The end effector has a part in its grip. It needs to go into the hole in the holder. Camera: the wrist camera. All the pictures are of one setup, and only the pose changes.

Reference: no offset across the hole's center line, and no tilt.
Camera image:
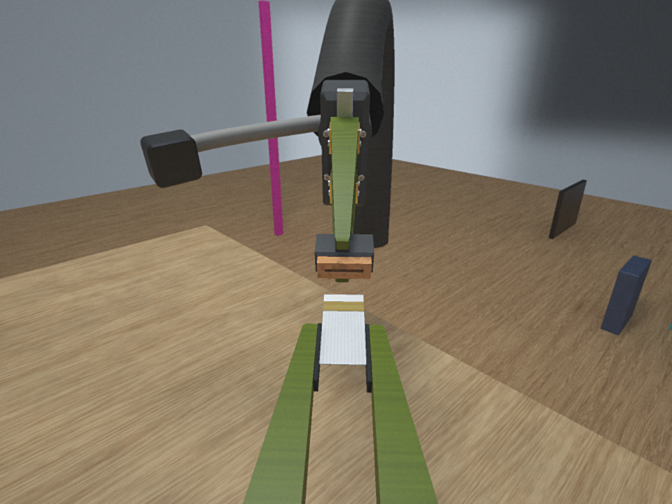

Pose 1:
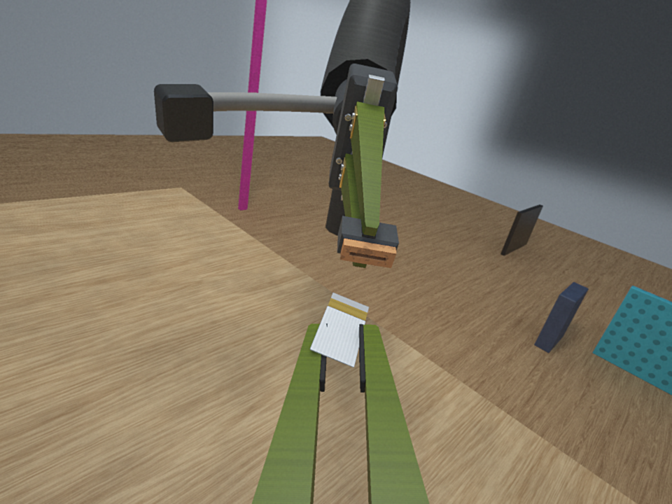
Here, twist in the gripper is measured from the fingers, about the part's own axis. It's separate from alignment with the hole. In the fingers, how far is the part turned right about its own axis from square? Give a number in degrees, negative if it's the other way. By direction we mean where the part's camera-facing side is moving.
18
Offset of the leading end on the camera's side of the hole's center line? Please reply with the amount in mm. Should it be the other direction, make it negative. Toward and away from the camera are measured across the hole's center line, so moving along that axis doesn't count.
-5.3
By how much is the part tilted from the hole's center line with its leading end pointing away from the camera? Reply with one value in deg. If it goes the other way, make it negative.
10

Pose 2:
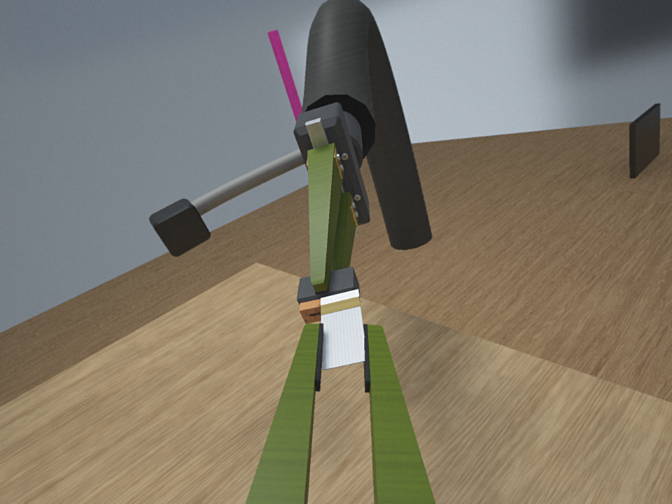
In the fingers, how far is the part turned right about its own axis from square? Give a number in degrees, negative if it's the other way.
-16
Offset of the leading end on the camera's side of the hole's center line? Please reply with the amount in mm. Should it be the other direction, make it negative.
15.7
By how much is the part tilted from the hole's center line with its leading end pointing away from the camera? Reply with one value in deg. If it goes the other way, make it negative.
-2

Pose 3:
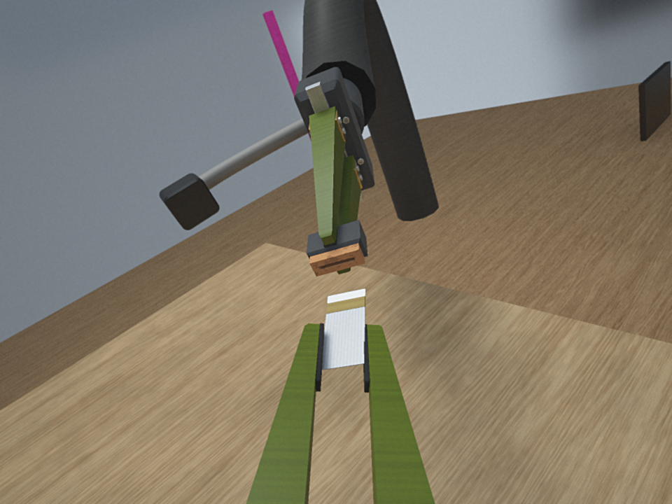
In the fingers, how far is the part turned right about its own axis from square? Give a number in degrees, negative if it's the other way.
-20
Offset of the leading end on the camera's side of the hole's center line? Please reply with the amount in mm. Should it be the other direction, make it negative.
3.4
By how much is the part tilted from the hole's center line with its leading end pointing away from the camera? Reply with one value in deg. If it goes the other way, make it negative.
-2
